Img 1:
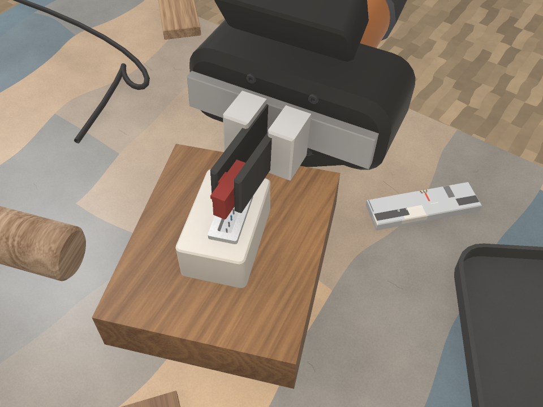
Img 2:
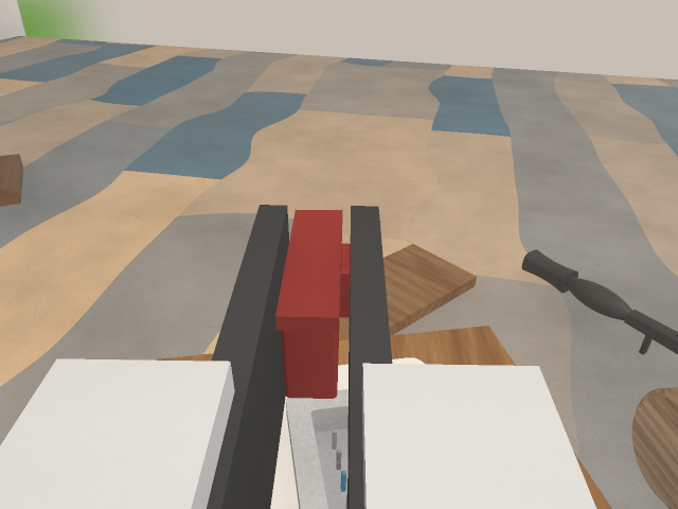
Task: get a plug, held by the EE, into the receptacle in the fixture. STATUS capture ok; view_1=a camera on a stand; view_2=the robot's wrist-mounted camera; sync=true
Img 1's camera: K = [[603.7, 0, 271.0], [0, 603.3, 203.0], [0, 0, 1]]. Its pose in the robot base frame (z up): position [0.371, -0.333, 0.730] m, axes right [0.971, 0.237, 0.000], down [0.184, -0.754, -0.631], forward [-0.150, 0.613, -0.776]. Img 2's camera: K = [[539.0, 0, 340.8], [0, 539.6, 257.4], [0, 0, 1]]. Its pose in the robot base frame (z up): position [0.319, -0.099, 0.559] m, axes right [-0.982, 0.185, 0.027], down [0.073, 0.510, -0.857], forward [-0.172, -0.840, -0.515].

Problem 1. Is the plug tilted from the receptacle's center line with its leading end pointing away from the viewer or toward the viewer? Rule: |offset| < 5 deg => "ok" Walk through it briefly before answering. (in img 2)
If it were straight, the plug would be seen about 51° from end-on
It's seen about 48° from end-on
Its back end leans 51 - 48 = 3° toward the viewer, so its leading end points away from the viewer
Answer: ok

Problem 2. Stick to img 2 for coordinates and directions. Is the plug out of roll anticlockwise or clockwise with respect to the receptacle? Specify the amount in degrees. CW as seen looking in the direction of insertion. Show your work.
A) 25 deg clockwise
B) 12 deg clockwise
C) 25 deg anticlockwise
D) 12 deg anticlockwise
Across its leading end, its midline runs from (293, 336) to (339, 337)
Matched to the receptacle, that would run from (293, 340) to (338, 334)
So it's rolled about 12° clockwise
Answer: B

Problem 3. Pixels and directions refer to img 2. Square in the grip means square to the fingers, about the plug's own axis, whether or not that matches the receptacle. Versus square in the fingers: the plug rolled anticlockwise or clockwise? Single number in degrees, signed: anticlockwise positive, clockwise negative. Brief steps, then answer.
Across its leading end, its midline runs from (293, 336) to (339, 337)
Square in the fingers, that would run from (293, 336) to (339, 337)
So it's rolled about 0°
Answer: 0

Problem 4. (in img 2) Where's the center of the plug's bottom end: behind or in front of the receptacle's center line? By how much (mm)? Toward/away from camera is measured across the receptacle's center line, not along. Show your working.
Img 2: leading end at (316, 337), receptacle at (344, 466)
Img 1: leading end at (231, 200), receptacle at (230, 213)
Let g be the gap along the axis, d the offset away from img 2's camera, and s the offset to the right in img 2
s ≈ -4.7 mm
In img 2 it looks 17.5 mm out along the axis: 0.61 g + 0.79 d + 0.03 s = 17.5
In img 1 it looks 6.2 mm out along the axis: 0.62 g - 0.68 d + 0.4 s = 6.2
Solving: g = 20.3 mm, d = 6.6 mm
Answer: 6.6 mm behind
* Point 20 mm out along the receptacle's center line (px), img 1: (228, 187)
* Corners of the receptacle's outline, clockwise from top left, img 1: (230, 194), (244, 196), (231, 233), (217, 230)
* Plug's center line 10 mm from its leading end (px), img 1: (230, 186)
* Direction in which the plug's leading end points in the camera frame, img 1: [-0.04, 0.65, 0.76]
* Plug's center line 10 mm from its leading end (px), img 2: (314, 282)
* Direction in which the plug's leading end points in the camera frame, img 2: [0.00, 0.84, 0.55]
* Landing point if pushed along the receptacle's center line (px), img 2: (316, 432)
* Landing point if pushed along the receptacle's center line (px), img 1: (233, 225)

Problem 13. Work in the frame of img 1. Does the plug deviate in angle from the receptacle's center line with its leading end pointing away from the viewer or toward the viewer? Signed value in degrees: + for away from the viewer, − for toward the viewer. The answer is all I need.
-1
